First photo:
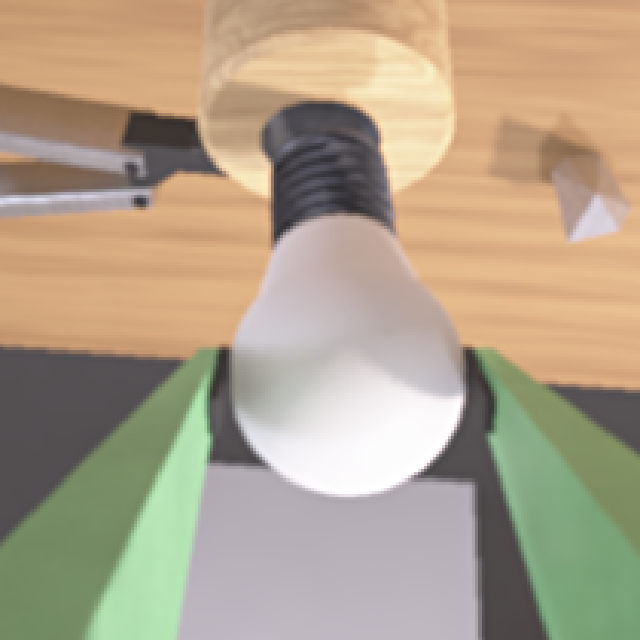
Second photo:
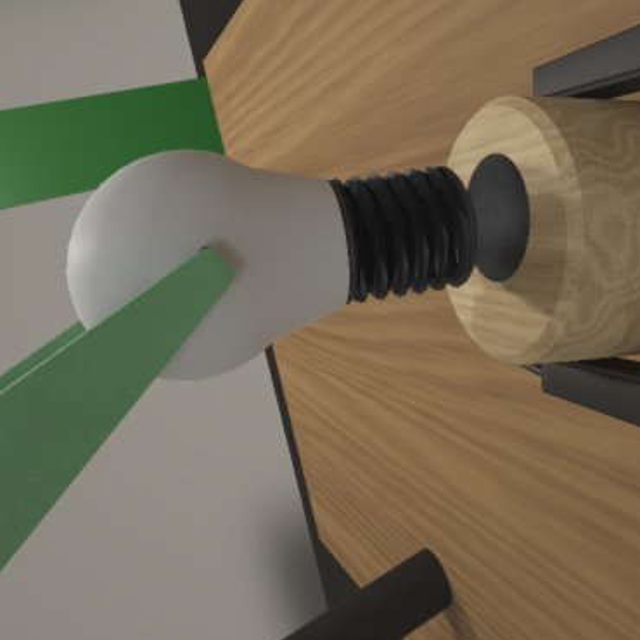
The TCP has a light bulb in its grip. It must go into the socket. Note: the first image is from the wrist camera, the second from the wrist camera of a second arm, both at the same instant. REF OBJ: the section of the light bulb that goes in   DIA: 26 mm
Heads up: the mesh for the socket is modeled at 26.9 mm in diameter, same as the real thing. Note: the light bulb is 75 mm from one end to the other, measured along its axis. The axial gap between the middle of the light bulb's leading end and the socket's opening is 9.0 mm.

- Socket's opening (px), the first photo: (320, 142)
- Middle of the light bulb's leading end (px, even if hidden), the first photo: (328, 169)
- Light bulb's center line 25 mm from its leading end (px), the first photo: (336, 257)
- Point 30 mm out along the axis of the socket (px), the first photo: (321, 254)
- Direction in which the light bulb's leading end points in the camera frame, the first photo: [-0.05, -0.81, 0.58]
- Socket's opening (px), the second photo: (494, 217)
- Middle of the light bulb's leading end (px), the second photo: (451, 225)
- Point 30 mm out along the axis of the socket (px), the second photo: (357, 220)
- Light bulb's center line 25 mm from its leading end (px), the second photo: (335, 242)
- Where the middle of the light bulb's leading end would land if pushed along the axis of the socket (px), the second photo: (490, 224)
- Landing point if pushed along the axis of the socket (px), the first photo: (327, 137)
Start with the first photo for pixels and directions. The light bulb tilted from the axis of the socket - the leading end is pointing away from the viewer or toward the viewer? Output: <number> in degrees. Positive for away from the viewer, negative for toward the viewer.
6.6
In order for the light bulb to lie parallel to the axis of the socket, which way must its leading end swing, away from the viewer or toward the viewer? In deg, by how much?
6.6 degrees toward
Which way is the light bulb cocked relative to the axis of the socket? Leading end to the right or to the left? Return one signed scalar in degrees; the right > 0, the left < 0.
-3.2
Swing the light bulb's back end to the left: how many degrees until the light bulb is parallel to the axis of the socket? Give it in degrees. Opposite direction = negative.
3.2
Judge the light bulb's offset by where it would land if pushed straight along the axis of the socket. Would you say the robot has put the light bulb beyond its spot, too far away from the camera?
No
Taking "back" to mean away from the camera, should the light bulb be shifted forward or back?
back
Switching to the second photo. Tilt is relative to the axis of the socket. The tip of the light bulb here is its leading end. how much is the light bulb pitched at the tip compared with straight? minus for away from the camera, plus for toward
+3.0°
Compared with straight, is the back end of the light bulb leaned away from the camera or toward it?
Away from the camera
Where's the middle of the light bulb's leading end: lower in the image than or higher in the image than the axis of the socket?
Lower
